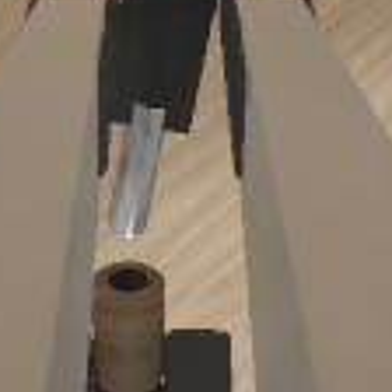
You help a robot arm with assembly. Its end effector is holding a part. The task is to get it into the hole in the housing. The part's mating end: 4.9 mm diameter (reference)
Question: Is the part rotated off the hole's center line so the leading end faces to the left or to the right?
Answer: left
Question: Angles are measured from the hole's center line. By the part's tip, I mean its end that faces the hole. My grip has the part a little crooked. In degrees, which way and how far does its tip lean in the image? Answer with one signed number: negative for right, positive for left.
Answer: 9°
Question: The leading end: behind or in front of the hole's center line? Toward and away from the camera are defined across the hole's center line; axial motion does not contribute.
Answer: in front
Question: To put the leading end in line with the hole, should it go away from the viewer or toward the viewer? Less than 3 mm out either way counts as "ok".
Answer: away
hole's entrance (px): (128, 280)
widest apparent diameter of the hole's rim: 42 px
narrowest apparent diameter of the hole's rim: 23 px
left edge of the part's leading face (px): (107, 222)
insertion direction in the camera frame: [-0.02, 0.92, 0.38]
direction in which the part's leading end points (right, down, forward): [-0.17, 0.91, 0.38]
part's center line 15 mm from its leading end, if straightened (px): (126, 117)
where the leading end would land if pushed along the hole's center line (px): (126, 296)
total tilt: 9°
